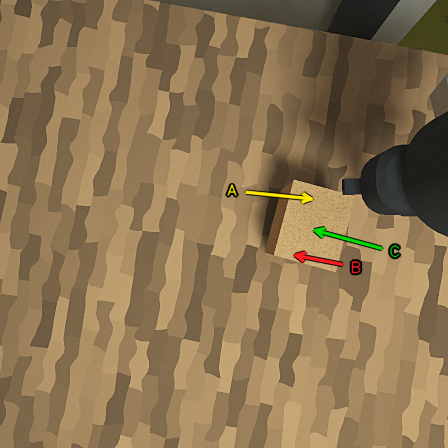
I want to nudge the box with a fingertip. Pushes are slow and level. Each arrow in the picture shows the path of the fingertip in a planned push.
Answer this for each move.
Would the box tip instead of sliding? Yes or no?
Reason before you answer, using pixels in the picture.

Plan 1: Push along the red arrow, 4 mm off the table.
Center of mass: [305, 226]
Path: [341, 264] to [295, 255]
The push is 4 mm up, and the edge of the base is 28 mm past the center of mass.
Tipping takes table friction over about 7.0, and most tables have less.
Answer: No
